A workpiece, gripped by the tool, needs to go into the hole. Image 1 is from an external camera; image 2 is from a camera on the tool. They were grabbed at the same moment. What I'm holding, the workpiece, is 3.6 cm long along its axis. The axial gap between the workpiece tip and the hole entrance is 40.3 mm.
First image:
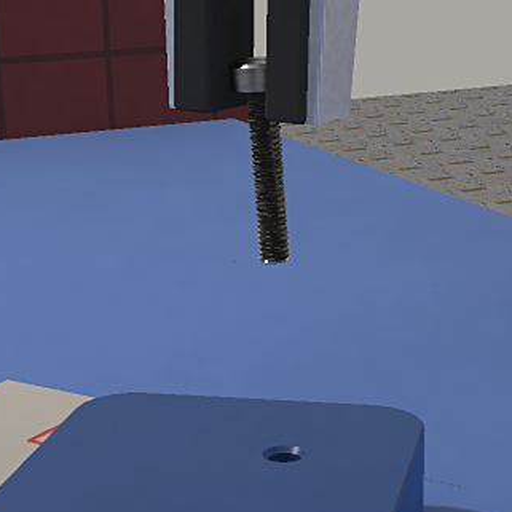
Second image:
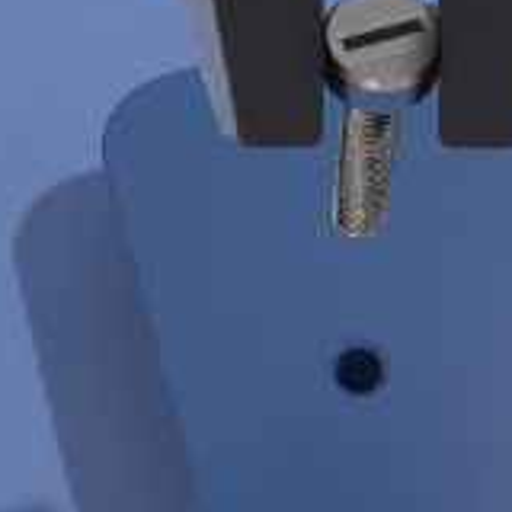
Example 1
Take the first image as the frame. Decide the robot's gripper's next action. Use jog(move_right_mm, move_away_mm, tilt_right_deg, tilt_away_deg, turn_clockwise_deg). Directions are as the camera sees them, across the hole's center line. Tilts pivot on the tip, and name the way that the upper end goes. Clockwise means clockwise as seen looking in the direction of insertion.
jog(1.1, 3.8, 3, 0, 0)
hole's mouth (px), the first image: [284, 453]
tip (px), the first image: [274, 260]
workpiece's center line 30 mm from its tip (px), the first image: [262, 96]
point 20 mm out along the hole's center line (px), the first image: [282, 357]
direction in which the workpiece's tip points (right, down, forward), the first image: [0.07, 0.92, 0.38]
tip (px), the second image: [357, 215]
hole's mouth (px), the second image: [358, 367]
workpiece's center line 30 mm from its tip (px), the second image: [377, 71]
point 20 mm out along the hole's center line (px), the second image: [361, 313]
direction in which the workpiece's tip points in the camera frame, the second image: [-0.07, 0.49, 0.87]
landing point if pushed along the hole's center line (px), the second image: [351, 340]
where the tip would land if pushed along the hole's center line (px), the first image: [278, 461]
